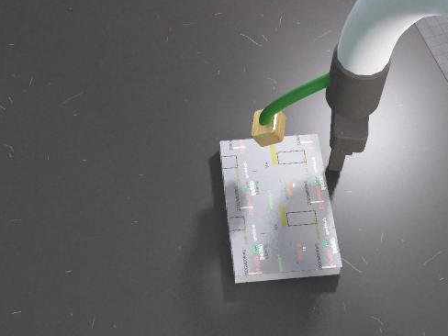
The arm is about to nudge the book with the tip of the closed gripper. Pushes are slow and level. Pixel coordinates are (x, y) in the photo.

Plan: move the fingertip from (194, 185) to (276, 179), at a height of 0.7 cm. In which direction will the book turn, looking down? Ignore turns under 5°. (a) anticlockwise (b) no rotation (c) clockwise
c
